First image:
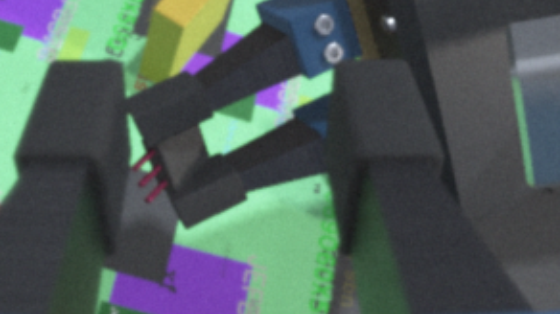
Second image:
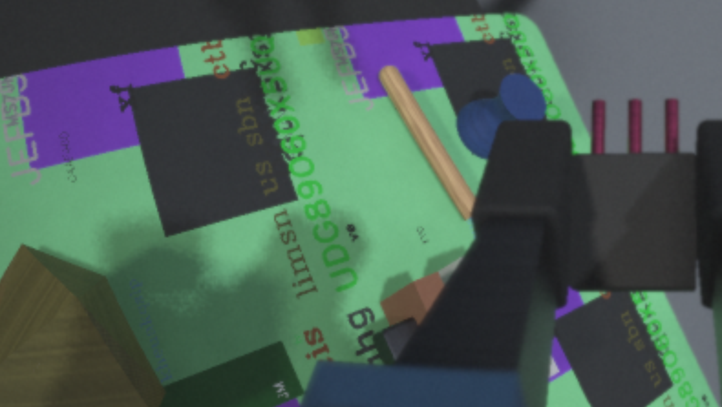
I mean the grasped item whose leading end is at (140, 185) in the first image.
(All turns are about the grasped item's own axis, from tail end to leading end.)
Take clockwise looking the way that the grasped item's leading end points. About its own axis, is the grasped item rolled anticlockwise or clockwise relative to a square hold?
Anticlockwise
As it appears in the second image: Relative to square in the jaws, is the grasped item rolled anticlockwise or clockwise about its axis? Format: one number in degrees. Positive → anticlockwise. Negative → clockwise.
4
